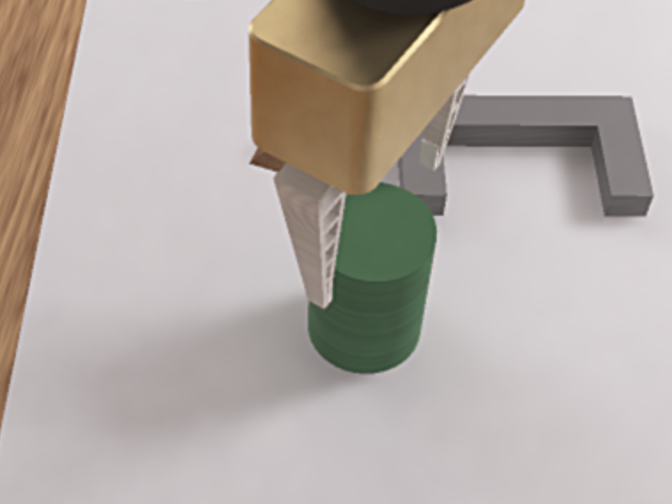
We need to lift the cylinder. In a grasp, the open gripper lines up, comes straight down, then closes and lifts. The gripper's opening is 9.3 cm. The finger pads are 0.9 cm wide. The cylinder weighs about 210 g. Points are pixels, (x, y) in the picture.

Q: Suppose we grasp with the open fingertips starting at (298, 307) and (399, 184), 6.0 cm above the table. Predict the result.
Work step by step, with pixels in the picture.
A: Way in: clear.
The fingers overlap it by 2.3 cm from their tips.
Width at the pads: 5.6 cm
Once gripped, the pads press on it about 20° from head-on.
Weight: about 210 g
Center of mass: (368, 280), 1.3 cm horizontally from the middle of where it's gripped
The pads can hold that.
Answer: It's held firmly, and lifts cleanly.
